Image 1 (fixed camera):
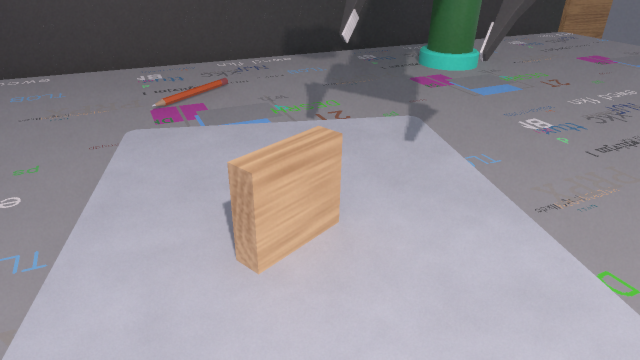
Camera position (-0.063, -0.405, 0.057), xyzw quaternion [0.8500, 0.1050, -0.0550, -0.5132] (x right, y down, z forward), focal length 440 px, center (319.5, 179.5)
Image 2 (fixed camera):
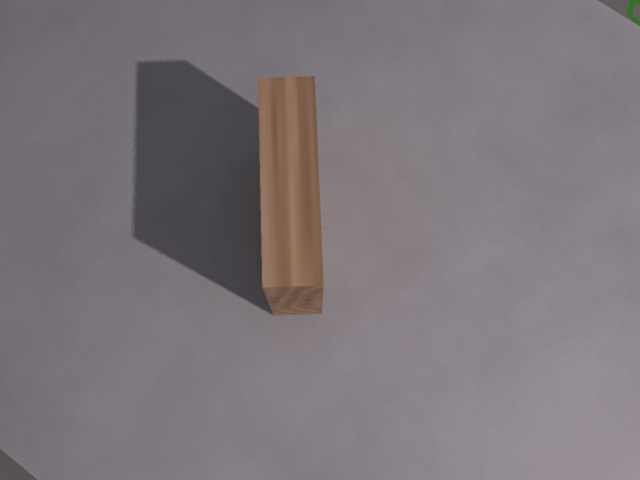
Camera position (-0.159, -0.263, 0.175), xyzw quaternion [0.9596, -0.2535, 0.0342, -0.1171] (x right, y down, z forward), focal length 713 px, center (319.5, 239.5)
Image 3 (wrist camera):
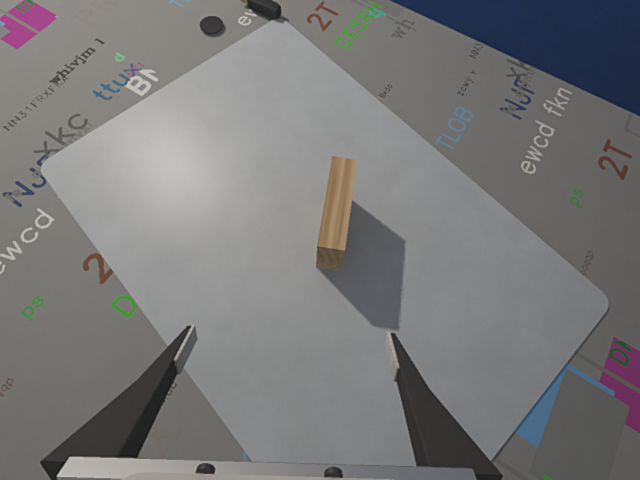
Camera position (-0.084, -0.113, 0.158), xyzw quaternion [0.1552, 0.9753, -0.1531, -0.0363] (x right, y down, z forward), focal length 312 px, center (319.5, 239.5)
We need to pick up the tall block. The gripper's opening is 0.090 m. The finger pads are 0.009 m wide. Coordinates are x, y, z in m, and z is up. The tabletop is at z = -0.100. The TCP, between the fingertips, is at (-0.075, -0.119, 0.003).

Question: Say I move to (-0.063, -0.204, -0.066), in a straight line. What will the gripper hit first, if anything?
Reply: The tall block

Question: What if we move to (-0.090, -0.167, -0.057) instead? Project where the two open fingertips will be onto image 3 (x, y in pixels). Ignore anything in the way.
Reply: (233, 259) and (360, 263)

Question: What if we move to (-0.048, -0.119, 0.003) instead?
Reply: (138, 350) and (332, 357)

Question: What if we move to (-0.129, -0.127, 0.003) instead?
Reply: (299, 279) and (477, 286)

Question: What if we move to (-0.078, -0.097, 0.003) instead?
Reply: (210, 376) and (407, 382)
